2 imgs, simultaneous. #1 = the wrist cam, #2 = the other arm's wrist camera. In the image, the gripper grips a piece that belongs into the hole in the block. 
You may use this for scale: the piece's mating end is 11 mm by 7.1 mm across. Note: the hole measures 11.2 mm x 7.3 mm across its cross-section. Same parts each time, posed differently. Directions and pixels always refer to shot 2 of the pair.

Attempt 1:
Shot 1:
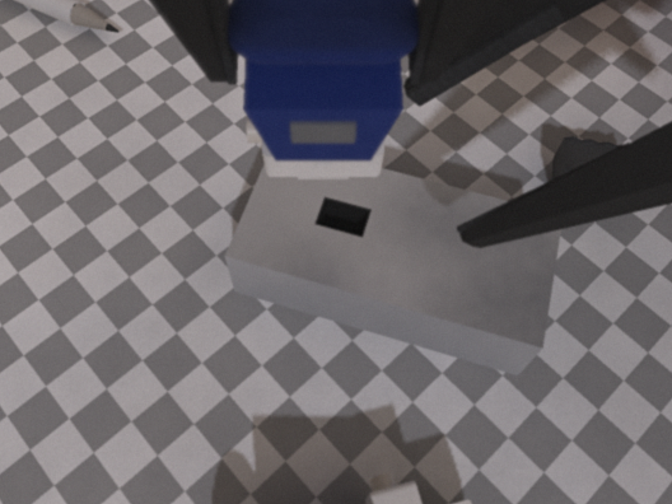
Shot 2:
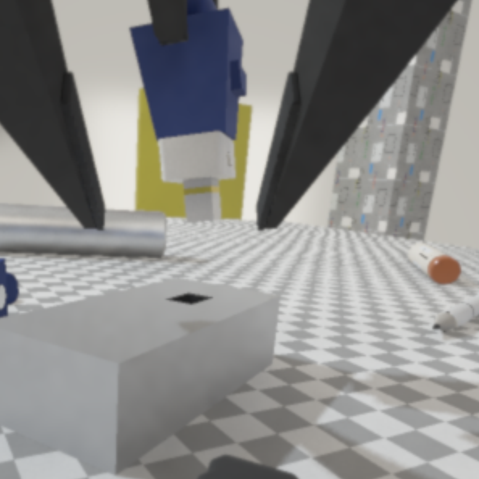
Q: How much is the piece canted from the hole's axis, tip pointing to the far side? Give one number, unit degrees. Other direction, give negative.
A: -2
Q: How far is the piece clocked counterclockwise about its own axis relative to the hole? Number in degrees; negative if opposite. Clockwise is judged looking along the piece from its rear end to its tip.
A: 17
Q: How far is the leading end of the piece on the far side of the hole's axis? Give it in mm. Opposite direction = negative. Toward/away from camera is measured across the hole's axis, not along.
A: 4.7
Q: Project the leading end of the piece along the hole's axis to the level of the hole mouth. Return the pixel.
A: (199, 295)
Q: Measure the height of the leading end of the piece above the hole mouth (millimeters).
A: 20.2

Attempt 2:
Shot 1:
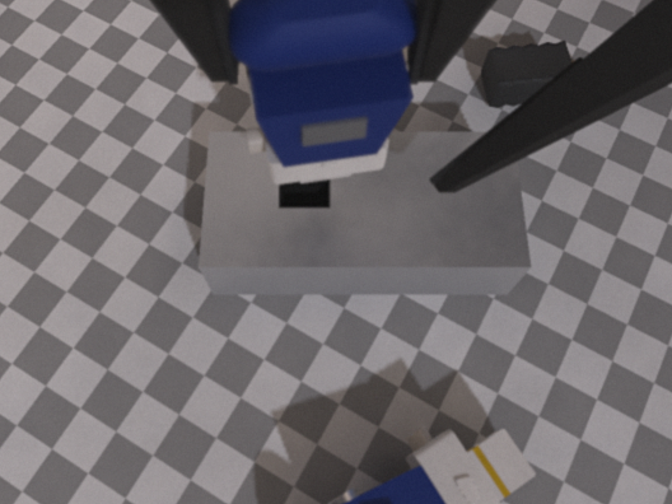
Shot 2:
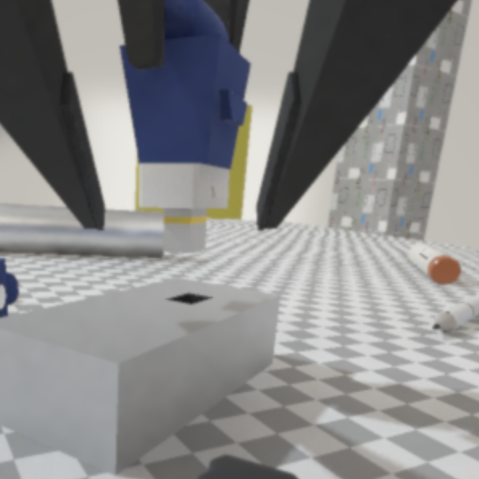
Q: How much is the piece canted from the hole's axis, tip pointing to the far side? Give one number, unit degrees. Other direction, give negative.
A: -1
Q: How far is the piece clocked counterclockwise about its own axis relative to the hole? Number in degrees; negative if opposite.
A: 9
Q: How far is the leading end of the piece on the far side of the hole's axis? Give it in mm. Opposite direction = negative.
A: -3.9
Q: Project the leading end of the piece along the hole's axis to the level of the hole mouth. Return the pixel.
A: (181, 301)
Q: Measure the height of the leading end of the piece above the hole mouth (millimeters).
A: 13.1

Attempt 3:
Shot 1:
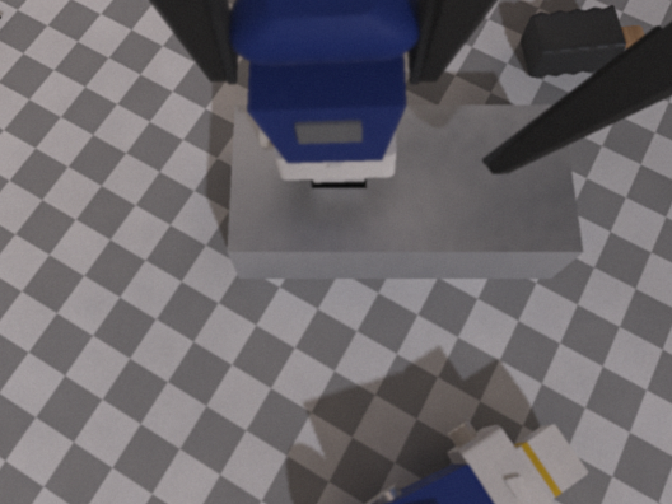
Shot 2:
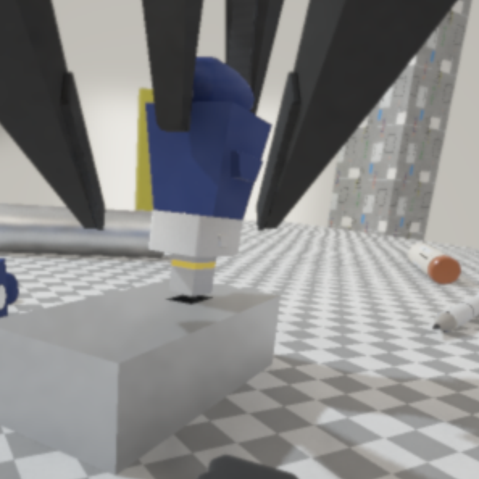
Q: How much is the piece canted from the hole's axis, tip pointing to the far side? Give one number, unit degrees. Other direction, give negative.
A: -3
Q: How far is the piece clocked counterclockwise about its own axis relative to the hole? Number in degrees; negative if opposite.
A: 0
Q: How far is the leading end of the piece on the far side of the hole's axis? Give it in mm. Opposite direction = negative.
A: -0.1
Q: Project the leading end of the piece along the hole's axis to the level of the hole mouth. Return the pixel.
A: (190, 298)
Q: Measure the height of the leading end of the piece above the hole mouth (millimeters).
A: 1.7

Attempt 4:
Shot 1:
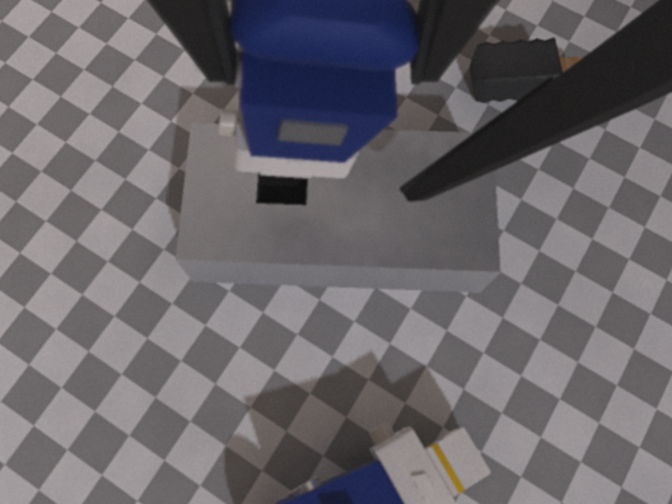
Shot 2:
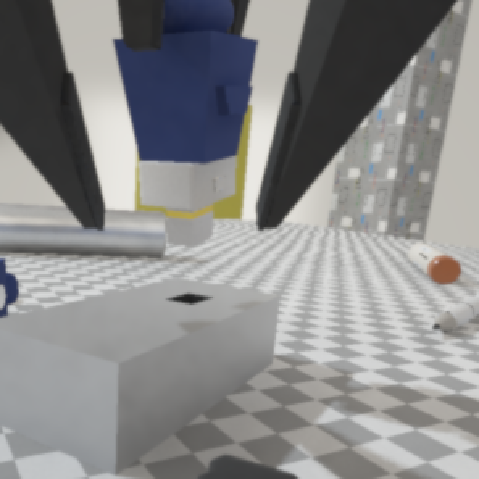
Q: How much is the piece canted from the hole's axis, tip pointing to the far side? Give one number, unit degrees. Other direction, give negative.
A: 9
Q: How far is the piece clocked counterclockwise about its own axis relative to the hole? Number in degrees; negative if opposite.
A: 2
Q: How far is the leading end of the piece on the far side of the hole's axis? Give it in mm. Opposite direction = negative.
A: -1.5
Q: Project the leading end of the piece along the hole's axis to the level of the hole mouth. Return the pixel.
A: (186, 299)
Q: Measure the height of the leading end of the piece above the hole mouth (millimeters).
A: 15.4

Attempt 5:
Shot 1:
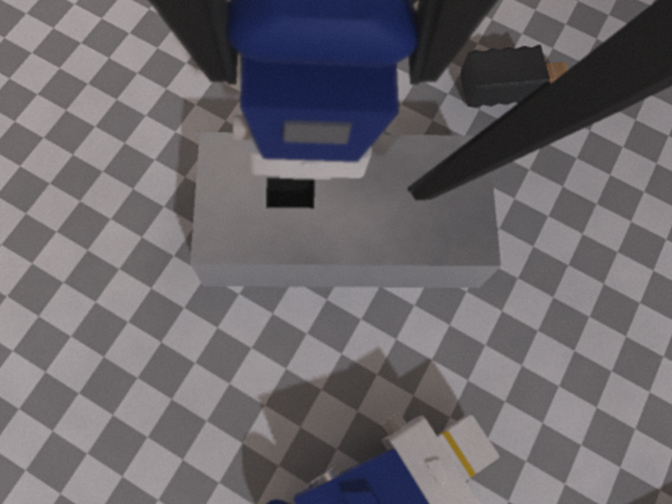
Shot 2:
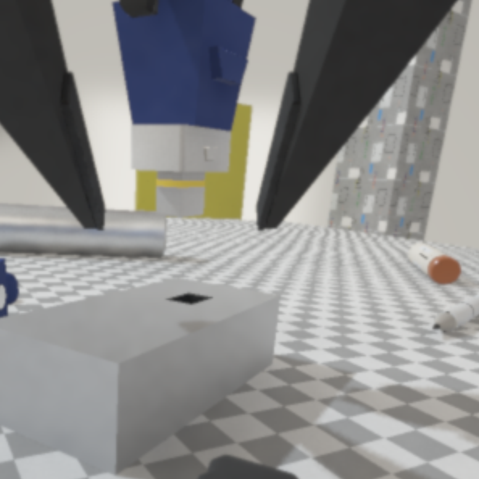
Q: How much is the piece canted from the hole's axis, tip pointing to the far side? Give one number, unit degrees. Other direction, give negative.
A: 2
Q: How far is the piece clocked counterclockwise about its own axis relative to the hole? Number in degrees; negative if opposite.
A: 0
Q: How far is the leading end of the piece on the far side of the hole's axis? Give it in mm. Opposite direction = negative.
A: -2.1
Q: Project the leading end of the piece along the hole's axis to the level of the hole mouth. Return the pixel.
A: (175, 299)
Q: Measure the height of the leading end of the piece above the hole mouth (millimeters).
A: 21.7

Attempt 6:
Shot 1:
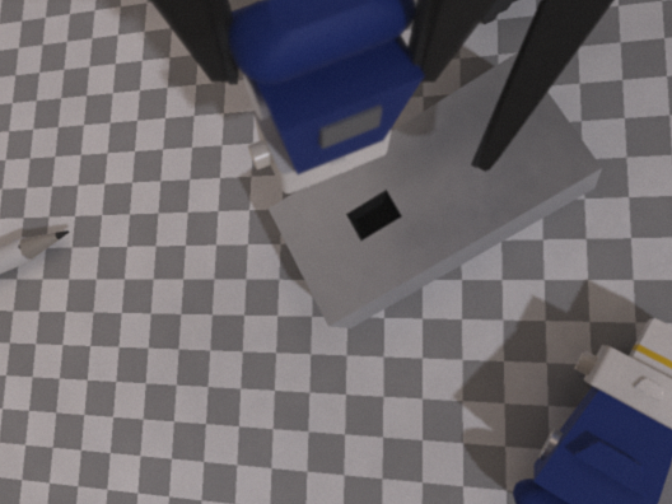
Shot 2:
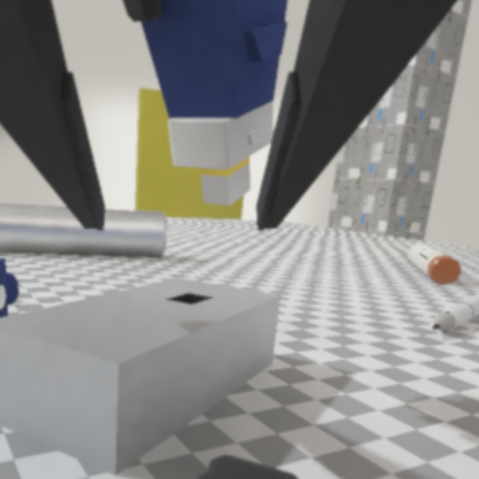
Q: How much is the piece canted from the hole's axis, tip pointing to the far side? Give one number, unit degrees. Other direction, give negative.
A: 18
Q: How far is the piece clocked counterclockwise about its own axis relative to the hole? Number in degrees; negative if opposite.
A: -3
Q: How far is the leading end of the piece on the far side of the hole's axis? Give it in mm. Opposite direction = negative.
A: -2.6
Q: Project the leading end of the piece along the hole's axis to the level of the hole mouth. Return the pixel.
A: (218, 302)
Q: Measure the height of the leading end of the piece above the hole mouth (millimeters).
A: 26.9
